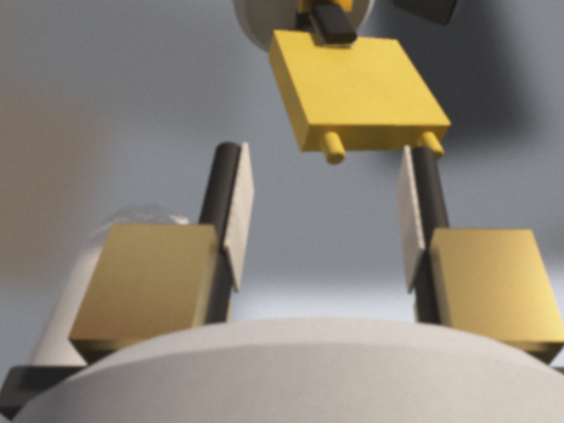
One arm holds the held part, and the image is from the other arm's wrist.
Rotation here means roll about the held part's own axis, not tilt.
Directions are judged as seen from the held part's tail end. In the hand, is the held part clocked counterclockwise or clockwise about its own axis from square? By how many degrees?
8.1 degrees counterclockwise
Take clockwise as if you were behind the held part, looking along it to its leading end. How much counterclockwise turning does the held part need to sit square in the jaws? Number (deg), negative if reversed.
-8.1
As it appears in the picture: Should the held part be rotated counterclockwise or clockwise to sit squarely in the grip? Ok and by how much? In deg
8.1 degrees counterclockwise
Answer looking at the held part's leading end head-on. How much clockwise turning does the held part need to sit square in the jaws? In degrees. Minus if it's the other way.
-8.1
